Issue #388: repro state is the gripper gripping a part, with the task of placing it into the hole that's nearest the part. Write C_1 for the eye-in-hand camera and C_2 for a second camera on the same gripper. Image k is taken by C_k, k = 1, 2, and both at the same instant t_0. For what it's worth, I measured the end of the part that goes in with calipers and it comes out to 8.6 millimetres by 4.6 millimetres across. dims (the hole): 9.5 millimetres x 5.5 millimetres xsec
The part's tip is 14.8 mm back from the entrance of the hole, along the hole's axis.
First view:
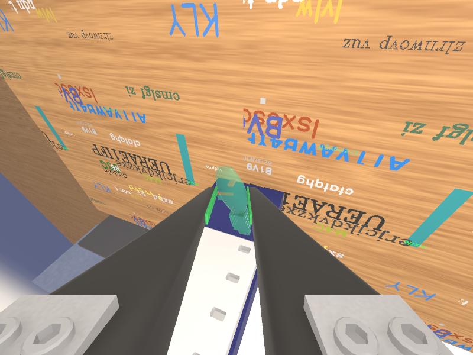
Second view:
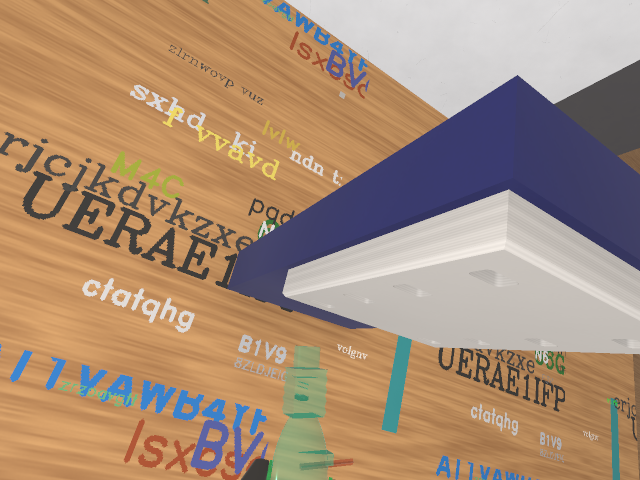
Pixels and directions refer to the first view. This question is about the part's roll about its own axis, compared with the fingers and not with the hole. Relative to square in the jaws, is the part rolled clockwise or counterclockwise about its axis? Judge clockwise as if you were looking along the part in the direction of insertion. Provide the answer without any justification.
Clockwise
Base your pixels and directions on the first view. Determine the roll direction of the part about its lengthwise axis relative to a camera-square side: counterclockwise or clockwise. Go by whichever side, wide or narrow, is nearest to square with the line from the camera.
Clockwise
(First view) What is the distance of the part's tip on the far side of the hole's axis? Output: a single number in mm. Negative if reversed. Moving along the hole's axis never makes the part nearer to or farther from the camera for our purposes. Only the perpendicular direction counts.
5.2
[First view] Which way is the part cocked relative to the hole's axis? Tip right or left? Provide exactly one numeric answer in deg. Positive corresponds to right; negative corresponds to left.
10
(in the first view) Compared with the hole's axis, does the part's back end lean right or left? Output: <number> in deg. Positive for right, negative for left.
-10
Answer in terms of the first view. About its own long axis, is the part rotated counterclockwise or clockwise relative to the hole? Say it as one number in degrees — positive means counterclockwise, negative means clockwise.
1
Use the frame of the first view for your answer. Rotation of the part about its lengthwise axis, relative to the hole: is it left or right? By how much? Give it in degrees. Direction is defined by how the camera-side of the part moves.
1° right
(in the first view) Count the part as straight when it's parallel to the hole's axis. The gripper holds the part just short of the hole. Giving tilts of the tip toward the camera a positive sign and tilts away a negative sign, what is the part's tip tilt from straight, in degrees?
+5°
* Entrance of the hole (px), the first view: [244, 249]
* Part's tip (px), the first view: [245, 232]
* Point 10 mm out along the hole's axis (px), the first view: [243, 242]
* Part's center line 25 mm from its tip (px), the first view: [237, 208]
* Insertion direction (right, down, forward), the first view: [0.05, 0.78, 0.63]
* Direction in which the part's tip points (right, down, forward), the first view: [0.23, 0.81, 0.54]
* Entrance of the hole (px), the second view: [322, 304]
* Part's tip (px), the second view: [307, 346]
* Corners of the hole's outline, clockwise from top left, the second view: [307, 300], [314, 299], [337, 307], [329, 308]
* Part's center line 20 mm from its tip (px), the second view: [303, 407]
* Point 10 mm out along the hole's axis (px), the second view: [315, 332]
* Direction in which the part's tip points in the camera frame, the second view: [0.06, -0.96, 0.26]
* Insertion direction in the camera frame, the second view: [0.22, -0.91, 0.35]
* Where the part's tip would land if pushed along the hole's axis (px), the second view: [316, 305]
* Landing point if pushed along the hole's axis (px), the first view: [245, 243]
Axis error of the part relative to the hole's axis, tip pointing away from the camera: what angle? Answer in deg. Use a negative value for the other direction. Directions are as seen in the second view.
-6
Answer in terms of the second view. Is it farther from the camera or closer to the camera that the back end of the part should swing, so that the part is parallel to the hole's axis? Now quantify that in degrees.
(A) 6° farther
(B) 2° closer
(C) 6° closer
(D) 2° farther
C
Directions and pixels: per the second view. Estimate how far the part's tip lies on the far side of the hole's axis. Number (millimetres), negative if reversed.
5.2
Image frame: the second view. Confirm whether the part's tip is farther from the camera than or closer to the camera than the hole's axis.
Farther
